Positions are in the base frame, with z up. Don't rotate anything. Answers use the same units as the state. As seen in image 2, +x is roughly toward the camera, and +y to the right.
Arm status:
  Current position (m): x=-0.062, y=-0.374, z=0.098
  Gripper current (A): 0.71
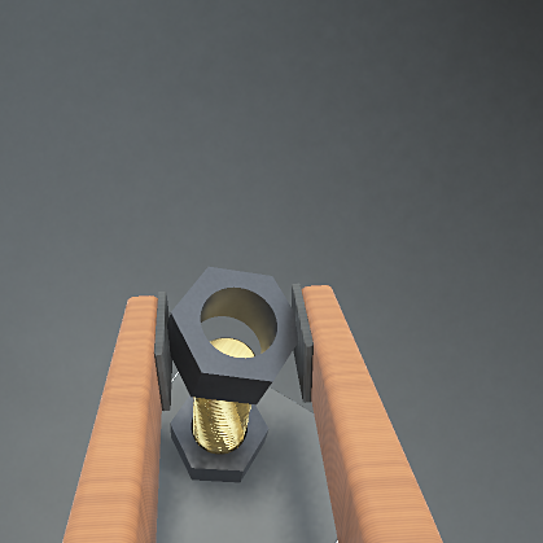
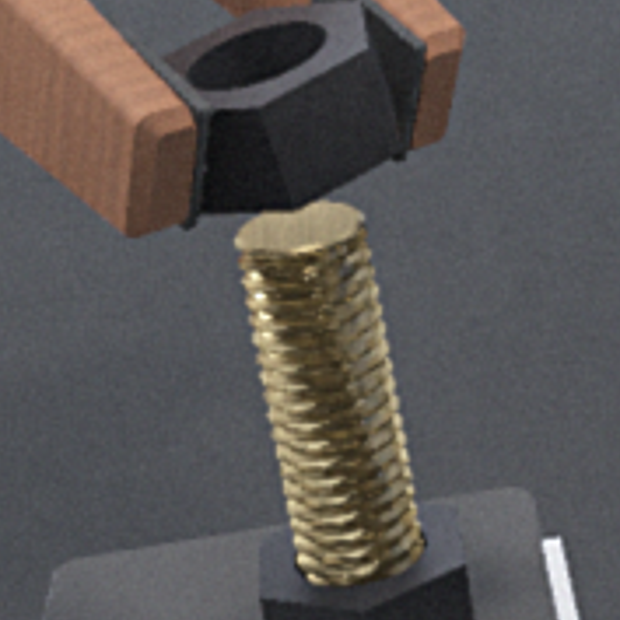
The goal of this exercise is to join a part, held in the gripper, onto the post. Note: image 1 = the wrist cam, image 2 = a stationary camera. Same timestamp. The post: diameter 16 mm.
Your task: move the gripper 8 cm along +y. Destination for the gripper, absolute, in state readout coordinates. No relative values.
x=-0.062, y=-0.294, z=0.098
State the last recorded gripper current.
0.71 A
